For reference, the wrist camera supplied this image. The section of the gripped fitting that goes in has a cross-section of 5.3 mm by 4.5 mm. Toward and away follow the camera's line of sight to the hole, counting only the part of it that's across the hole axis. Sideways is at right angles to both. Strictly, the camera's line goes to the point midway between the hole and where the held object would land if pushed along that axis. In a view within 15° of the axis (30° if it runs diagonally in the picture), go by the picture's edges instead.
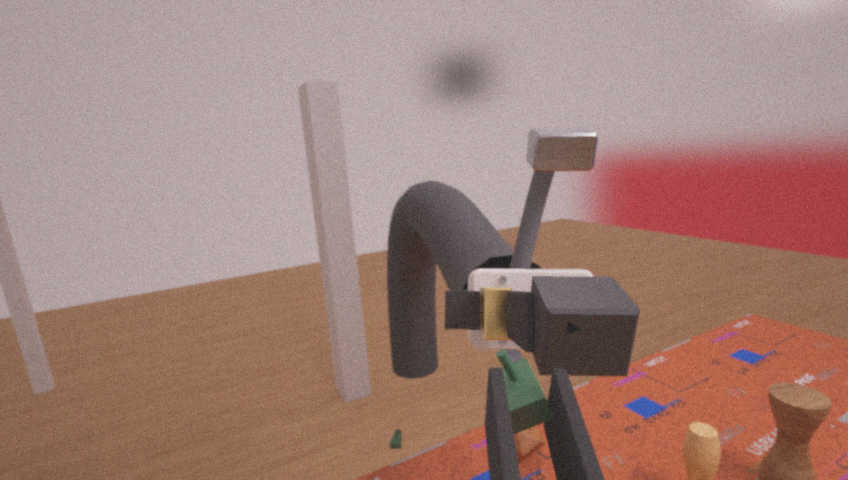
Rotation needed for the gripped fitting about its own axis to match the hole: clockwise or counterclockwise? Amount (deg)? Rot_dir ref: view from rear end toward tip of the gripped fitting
clockwise, 29°

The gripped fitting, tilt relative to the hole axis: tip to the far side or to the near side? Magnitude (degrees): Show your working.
Tip at (511, 351)
20 mm back along its center line: (521, 392)
If it were straight, that would be at (521, 392)
The difference has a component of 0.0 px to the far side
At about 2.9 px/mm, that's 0.0 / 2.9 = 0.0 mm
Its rear end leans asin(0.0 / 20) = 0° that way
Final answer: 0°

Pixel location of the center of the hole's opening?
(571, 329)

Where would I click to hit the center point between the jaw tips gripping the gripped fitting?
(523, 396)

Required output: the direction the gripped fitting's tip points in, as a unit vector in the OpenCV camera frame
[0.03, -0.36, 0.93]

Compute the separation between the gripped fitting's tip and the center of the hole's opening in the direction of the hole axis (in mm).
9.6 mm

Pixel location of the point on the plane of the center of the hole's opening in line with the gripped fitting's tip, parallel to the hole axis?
(507, 336)
